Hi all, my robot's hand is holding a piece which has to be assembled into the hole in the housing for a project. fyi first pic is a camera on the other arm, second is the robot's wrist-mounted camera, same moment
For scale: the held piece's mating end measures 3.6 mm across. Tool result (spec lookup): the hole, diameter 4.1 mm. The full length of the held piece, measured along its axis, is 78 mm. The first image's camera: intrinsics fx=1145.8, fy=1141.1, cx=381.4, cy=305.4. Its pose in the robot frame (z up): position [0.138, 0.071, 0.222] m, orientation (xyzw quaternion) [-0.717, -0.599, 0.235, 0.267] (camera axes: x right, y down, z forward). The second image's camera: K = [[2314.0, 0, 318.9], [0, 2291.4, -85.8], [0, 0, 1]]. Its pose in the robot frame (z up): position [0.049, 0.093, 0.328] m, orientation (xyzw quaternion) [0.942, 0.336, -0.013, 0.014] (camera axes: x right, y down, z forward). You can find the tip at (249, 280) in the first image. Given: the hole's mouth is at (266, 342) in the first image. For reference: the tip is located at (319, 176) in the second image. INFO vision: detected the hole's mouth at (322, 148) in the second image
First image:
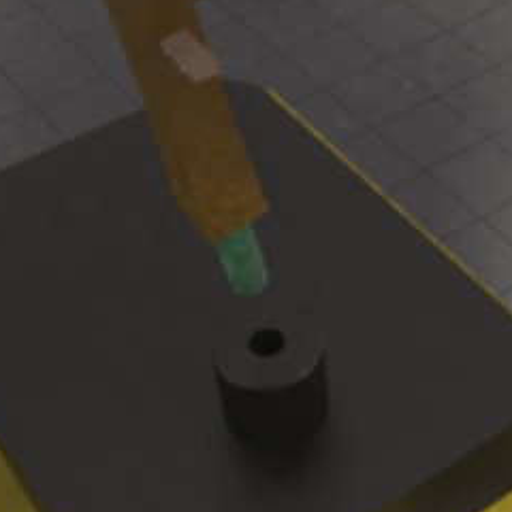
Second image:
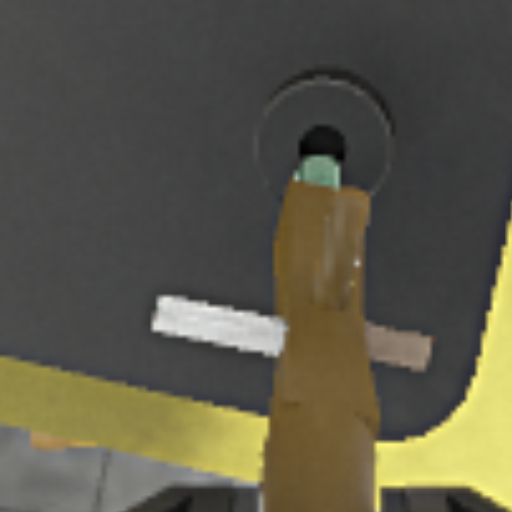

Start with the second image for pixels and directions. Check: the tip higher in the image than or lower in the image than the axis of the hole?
Lower
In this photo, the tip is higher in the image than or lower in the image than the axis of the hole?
Lower
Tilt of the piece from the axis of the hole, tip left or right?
Left
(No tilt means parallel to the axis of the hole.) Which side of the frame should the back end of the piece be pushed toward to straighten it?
Left
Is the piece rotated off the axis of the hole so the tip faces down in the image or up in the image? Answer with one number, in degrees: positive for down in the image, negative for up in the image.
-10.0
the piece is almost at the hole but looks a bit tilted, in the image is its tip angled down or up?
its tip is angled up.
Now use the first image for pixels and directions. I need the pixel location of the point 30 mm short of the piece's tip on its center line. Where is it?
(171, 64)
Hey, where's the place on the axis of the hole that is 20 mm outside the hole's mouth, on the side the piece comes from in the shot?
(247, 205)
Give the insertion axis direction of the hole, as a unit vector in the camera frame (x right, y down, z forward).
[0.02, 0.66, 0.75]
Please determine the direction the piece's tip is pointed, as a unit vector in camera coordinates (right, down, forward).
[0.11, 0.54, 0.84]
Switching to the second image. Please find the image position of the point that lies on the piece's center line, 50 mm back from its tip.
(319, 425)
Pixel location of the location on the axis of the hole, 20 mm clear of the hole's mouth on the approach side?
(314, 178)
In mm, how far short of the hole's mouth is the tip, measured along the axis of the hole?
10.7 mm
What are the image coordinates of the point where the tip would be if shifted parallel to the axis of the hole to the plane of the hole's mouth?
(323, 160)
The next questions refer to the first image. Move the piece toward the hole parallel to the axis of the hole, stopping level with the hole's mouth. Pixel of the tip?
(260, 348)
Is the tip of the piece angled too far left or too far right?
Too far right
